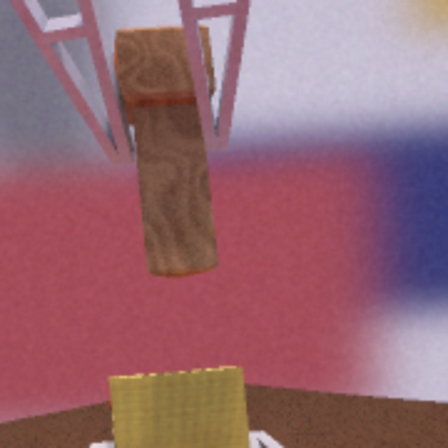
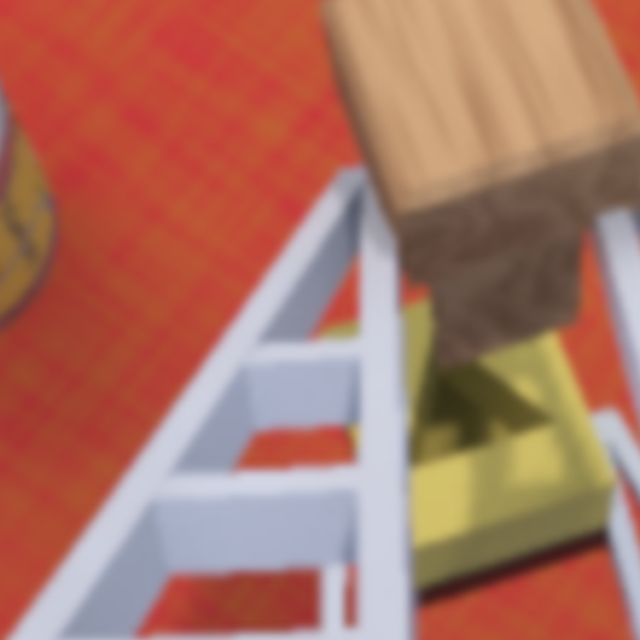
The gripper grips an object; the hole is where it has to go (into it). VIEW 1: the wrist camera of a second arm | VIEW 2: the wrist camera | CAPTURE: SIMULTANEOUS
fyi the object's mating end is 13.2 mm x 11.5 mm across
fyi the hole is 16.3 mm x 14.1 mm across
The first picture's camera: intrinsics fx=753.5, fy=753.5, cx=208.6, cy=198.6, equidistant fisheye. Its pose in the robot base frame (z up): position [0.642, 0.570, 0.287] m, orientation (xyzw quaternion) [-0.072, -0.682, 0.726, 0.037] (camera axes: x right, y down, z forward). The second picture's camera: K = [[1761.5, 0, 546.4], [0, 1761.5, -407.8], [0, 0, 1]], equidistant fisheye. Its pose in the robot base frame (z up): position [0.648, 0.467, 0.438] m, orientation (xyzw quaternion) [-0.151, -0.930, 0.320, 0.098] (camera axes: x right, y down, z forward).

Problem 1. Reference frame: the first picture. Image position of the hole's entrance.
(170, 373)
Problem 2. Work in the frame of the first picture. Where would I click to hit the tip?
(181, 275)
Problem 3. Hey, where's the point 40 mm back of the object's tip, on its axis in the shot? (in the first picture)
(160, 74)
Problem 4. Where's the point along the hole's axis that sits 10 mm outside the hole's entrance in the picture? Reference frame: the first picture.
(165, 319)
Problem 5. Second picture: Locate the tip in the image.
(494, 314)
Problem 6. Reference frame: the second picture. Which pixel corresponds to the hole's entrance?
(463, 406)
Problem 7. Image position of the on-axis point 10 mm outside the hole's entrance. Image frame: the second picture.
(461, 370)
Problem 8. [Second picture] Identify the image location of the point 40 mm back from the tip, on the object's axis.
(483, 105)
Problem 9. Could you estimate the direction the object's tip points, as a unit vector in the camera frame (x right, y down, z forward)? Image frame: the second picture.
[0.00, 0.71, 0.70]
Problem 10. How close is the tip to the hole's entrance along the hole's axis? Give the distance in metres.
0.0181 m
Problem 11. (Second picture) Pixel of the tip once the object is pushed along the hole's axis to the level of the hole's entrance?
(497, 385)
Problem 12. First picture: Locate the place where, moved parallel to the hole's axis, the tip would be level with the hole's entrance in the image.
(190, 371)
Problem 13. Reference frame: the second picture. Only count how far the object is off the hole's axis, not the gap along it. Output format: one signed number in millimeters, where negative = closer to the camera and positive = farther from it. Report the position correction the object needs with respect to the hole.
-2.2
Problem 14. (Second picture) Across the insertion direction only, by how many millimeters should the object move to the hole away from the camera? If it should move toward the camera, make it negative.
-2.2 mm
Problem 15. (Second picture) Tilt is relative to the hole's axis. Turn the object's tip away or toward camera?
toward
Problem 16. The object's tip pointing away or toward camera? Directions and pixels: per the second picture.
away
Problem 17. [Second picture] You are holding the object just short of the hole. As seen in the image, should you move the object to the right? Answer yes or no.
No
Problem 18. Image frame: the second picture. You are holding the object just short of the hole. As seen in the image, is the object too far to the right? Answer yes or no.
Yes
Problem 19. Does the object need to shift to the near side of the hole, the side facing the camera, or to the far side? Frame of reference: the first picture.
near
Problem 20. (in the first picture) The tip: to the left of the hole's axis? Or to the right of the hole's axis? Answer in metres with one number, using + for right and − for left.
+0.0037
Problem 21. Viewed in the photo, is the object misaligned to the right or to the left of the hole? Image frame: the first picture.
Right
